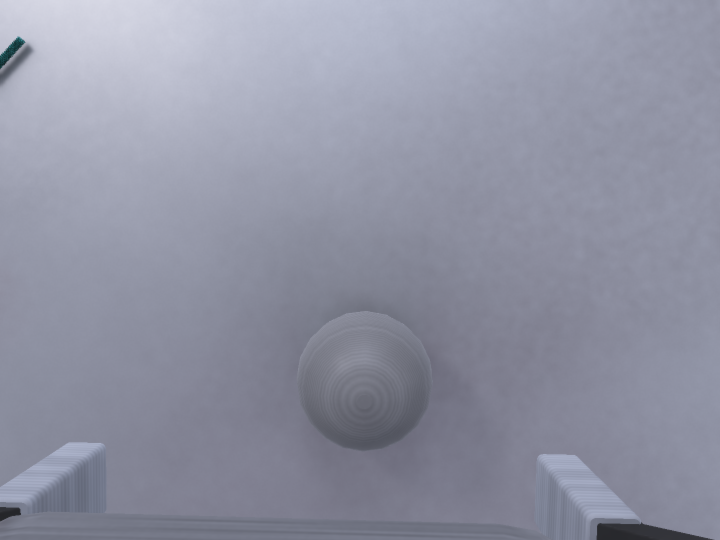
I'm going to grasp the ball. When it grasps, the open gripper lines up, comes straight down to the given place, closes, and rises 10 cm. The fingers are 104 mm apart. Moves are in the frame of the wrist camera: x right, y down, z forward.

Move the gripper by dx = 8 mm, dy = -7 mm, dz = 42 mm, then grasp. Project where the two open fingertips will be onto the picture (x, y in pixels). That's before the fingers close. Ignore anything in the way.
[201, 399] and [508, 406]

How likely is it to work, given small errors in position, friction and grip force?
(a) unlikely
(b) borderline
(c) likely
c

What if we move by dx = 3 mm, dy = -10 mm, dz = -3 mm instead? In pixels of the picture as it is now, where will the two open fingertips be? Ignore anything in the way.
[115, 439] and [553, 450]
